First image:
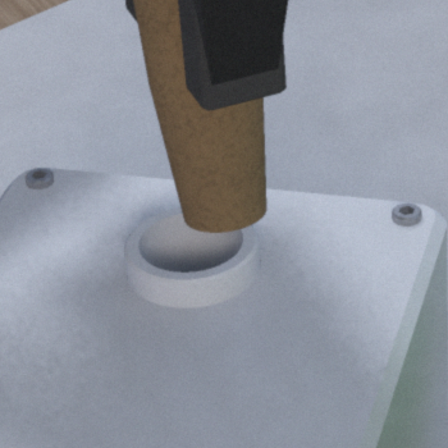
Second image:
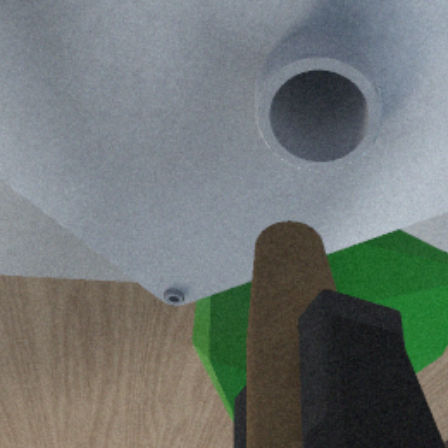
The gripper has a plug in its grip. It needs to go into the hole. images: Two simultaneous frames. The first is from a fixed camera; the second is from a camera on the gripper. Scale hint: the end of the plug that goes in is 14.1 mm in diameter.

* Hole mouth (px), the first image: [190, 241]
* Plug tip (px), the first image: [225, 213]
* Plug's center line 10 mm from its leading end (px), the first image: [215, 141]
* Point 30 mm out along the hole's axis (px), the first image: [171, 48]
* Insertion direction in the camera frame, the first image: [0.07, 0.85, 0.52]
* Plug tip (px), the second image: [289, 249]
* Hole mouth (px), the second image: [320, 120]
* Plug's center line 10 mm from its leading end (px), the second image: [294, 296]
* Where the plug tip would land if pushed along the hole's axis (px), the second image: [287, 189]
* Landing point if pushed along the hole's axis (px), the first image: [232, 293]
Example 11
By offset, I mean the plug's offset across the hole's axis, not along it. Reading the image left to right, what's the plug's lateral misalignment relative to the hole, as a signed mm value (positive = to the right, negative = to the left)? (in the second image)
-5.4 mm
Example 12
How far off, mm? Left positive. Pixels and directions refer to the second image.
5.4 mm
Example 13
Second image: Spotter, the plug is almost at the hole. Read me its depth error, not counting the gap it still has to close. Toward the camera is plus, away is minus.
-12.5 mm
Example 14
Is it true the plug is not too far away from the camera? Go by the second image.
No
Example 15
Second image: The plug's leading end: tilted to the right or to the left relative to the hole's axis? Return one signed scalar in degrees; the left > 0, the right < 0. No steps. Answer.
+3
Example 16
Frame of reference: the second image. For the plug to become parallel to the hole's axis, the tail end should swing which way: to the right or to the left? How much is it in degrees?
Left, 3 degrees
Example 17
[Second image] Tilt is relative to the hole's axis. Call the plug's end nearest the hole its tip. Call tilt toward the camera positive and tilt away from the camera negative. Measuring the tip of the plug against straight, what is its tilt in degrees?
-7°
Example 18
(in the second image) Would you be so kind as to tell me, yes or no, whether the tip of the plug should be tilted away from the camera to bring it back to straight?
No
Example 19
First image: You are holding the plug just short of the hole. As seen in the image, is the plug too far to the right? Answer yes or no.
Yes
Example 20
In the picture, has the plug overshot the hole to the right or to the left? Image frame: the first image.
It has overshot to the right.
